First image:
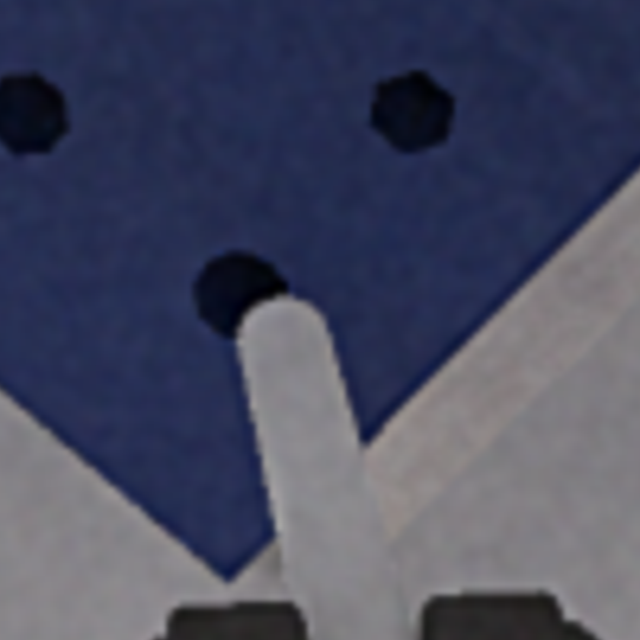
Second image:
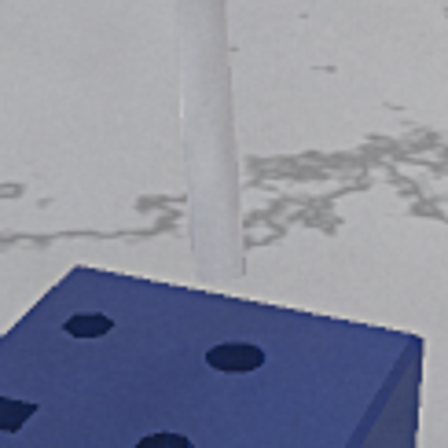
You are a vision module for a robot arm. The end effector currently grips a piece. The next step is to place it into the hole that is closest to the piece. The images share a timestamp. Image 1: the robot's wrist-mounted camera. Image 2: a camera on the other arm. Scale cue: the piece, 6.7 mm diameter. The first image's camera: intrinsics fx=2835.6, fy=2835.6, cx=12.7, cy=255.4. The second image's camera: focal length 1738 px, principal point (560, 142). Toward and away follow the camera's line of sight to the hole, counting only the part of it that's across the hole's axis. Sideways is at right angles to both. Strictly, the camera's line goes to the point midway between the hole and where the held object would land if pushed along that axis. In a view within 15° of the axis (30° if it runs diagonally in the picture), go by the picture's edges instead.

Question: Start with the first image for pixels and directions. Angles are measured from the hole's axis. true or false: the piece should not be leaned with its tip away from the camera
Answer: true
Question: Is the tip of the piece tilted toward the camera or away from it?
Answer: away
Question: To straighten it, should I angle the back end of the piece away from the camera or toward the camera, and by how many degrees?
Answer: Away from the camera, 8.5 degrees
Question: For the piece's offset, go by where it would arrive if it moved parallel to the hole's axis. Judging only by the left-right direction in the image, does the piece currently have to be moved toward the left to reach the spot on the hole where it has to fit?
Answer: Yes
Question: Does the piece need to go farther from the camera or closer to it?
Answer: Farther from the camera, by 3.0 mm.
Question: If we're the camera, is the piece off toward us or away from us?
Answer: toward us
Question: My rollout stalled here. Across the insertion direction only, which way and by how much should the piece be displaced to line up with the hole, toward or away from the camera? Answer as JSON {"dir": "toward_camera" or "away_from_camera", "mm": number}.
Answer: {"dir": "away_from_camera", "mm": 3.0}
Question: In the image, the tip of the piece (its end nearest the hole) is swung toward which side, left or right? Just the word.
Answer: left
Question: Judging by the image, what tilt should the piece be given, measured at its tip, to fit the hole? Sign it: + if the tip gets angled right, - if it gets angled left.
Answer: 15.1°
